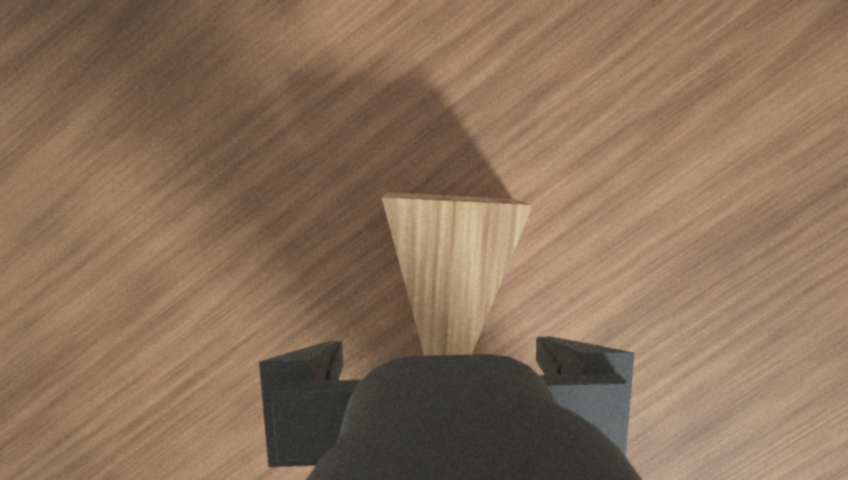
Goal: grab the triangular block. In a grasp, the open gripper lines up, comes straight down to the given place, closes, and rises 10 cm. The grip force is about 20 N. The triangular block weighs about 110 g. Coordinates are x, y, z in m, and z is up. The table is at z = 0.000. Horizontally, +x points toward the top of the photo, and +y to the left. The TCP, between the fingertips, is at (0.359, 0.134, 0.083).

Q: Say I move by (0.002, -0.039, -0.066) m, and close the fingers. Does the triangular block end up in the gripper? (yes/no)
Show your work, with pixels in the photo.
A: Open fingertips: (431, 296) and (569, 293)
Their height above the table: 0.016 m
Way in: a finger hits the triangular block at (430, 300).
Answer: no

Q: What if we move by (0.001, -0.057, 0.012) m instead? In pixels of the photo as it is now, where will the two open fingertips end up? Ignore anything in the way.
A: (488, 363) and (691, 358)

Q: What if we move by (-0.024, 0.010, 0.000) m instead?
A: (321, 407) and (509, 402)

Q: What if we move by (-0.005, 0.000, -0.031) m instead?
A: (354, 333) and (516, 329)

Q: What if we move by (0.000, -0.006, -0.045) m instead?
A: (369, 314) and (521, 310)
